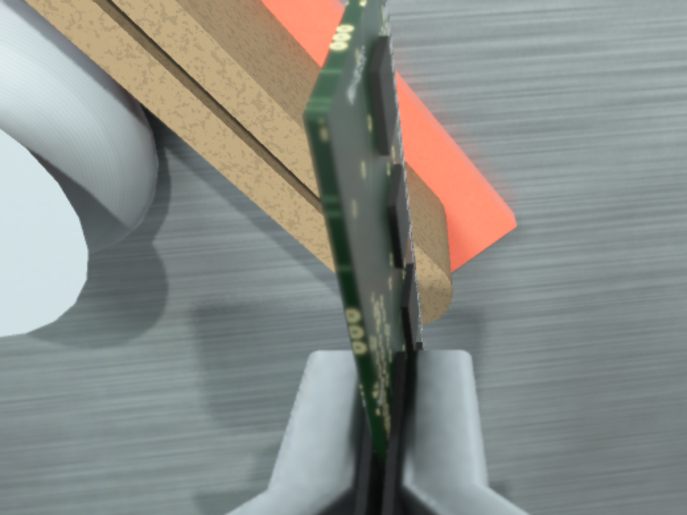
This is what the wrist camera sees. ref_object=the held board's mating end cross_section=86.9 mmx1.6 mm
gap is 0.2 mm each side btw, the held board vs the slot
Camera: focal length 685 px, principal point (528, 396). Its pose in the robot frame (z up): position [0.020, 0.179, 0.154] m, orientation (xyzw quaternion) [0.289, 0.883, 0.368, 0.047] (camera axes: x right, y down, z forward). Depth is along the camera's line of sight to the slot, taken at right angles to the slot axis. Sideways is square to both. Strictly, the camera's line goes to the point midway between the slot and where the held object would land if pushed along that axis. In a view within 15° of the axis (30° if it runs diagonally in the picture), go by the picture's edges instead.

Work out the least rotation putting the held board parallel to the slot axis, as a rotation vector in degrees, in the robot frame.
[1, -6, 0]
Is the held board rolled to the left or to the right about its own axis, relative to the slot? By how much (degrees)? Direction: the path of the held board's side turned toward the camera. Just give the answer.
36.7° right
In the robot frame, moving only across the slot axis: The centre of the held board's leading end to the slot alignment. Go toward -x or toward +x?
+x
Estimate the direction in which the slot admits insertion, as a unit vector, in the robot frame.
[0.00, 0.00, -1.00]
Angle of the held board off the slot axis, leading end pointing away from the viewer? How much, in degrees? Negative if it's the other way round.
-5.5
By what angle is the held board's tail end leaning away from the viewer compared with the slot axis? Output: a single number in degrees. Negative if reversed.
5.5
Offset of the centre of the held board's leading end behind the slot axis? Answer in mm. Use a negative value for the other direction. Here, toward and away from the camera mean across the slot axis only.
5
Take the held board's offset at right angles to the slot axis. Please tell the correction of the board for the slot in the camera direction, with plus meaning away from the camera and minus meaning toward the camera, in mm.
-5 mm
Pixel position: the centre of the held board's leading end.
(412, 281)
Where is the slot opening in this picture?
(228, 119)
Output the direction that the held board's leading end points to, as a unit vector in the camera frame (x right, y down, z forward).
[-0.04, -0.73, 0.68]
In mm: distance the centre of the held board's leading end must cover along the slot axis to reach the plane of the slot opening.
26 mm
